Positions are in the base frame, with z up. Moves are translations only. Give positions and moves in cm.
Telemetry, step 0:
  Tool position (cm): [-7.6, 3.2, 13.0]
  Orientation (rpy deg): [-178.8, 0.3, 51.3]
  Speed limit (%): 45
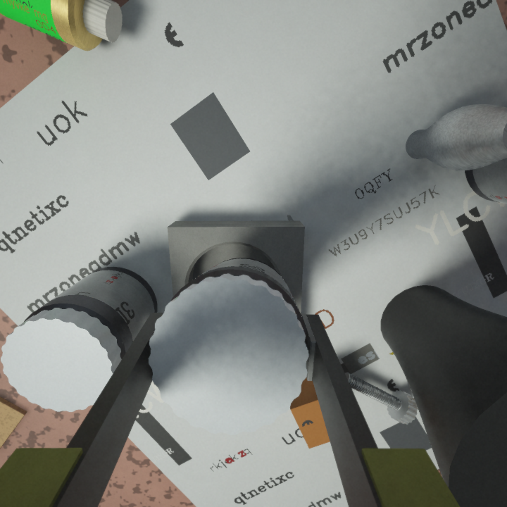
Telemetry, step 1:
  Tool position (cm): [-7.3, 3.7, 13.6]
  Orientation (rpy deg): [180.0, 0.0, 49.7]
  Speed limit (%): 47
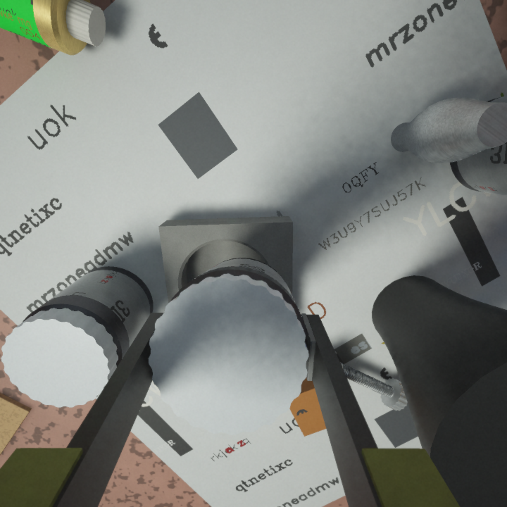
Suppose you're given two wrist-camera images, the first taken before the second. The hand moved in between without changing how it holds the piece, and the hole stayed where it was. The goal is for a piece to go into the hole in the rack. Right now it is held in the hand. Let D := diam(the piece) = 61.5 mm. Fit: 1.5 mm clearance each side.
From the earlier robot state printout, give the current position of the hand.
[-7.3, 3.7, 13.6]
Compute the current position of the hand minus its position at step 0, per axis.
[0.3, 0.5, 0.6]
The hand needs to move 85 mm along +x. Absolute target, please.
[1.2, 3.7, 13.6]
